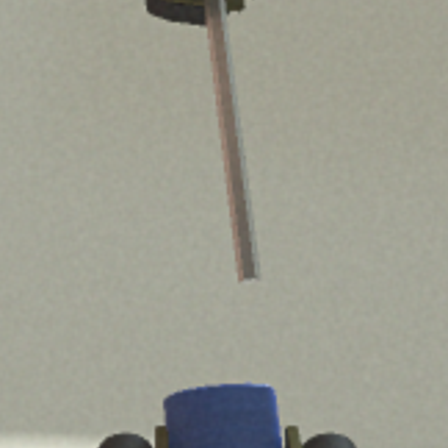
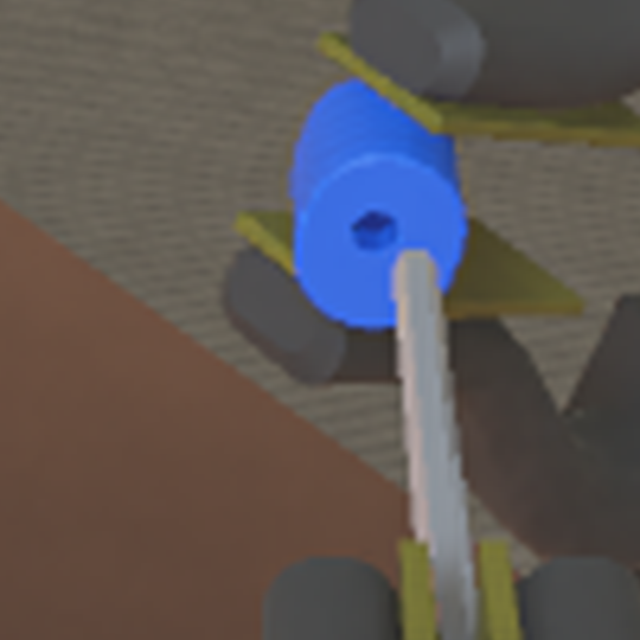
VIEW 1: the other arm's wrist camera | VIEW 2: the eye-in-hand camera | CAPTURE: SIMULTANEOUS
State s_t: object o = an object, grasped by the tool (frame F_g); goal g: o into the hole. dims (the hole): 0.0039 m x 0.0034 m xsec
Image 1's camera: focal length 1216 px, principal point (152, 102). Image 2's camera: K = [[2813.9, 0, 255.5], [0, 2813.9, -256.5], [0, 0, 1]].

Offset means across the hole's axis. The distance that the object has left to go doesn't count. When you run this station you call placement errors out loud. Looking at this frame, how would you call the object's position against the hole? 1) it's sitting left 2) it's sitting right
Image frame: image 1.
2
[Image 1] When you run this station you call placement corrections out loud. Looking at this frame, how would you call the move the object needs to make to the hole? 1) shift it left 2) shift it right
1
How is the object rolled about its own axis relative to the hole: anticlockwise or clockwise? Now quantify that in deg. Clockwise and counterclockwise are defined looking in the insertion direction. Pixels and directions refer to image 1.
Hard to tell from this view: probably between 13.0° anticlockwise and 50.0° anticlockwise. I'd look again from closer, or from another side.
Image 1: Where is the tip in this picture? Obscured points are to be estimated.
(250, 281)
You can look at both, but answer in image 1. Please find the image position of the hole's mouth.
(224, 395)
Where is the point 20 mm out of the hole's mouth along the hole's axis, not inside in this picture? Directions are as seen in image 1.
(207, 253)
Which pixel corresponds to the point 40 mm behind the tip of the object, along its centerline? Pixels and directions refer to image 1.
(217, 31)
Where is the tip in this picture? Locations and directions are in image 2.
(414, 267)
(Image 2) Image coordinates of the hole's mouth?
(375, 233)
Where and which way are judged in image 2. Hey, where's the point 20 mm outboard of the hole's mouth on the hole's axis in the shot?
(385, 358)
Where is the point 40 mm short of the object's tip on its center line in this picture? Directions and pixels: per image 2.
(446, 578)
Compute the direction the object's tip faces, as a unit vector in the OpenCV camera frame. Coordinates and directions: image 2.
[0.01, -0.29, 0.96]
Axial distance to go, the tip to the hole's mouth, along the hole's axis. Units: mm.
15 mm
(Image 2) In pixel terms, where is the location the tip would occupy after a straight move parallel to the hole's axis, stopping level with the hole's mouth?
(405, 176)
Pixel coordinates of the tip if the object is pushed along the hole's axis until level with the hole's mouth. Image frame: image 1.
(264, 391)
